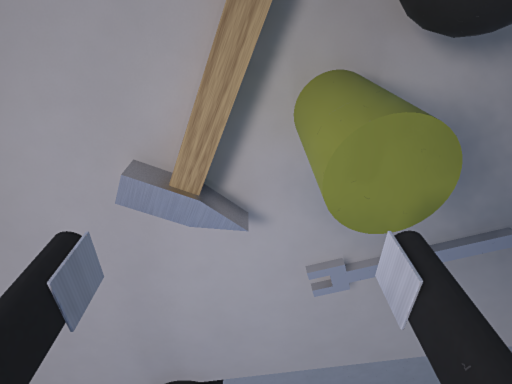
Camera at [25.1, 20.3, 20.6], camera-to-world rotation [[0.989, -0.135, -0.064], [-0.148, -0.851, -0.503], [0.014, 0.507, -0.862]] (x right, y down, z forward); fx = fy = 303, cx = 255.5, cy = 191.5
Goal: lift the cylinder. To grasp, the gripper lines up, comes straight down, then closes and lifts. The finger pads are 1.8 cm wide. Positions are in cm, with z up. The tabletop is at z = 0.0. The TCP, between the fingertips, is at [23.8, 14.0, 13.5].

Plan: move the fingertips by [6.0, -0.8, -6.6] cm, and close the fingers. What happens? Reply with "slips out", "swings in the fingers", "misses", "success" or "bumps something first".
success

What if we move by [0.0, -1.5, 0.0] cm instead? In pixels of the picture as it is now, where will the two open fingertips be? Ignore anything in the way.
[115, 288] and [378, 287]

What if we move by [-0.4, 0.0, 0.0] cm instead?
[84, 256] and [367, 255]
